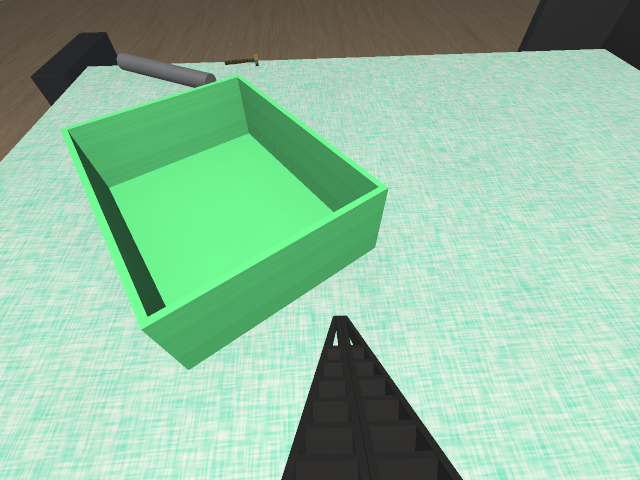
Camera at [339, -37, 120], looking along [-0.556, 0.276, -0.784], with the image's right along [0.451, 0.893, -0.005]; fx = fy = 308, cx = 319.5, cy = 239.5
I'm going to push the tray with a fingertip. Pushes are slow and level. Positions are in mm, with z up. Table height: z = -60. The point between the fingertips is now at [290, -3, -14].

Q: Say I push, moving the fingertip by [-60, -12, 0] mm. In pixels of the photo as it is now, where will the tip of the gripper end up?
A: [268, 239]

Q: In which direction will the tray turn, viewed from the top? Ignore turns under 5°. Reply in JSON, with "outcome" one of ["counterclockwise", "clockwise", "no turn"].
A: {"outcome": "no turn"}

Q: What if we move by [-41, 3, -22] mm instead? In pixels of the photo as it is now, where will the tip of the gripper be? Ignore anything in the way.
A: [309, 275]

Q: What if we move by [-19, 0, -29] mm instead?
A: [321, 313]

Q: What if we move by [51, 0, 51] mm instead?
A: [455, 414]

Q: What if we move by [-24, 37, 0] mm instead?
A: [378, 252]

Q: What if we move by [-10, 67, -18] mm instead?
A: [430, 268]

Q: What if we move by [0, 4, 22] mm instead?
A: [350, 293]

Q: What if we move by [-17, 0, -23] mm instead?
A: [322, 311]
